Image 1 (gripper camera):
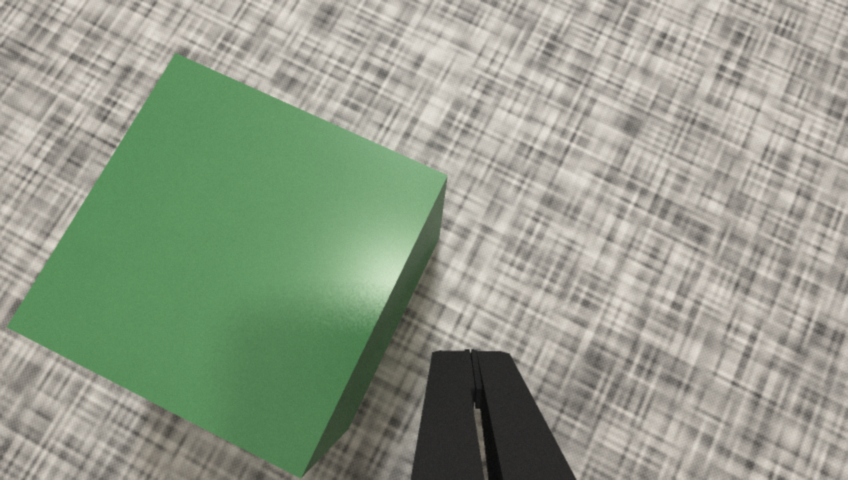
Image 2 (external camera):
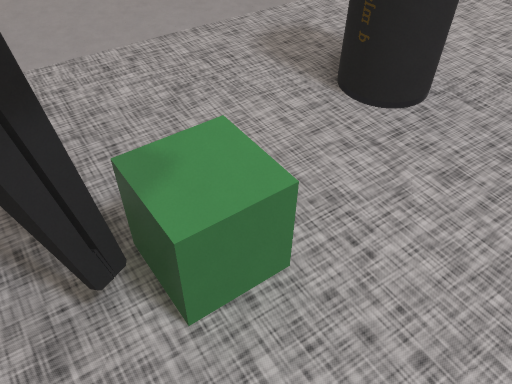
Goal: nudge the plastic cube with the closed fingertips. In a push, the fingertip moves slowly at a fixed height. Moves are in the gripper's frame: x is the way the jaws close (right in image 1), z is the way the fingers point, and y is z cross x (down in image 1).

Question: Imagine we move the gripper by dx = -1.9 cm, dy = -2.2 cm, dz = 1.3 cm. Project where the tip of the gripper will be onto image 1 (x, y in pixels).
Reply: [385, 241]

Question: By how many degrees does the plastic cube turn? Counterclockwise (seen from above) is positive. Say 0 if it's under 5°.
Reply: 19

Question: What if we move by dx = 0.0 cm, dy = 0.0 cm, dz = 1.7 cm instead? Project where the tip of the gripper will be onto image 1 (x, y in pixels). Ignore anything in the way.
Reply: [464, 320]

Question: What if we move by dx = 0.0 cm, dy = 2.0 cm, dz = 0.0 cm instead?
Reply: [466, 433]

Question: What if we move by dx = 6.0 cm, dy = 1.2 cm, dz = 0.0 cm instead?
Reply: [733, 410]

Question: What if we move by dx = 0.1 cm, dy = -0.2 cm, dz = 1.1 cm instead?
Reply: [472, 327]

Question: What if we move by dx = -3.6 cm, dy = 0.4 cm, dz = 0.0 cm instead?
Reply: [304, 374]

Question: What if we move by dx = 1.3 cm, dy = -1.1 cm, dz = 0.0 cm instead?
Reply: [532, 314]
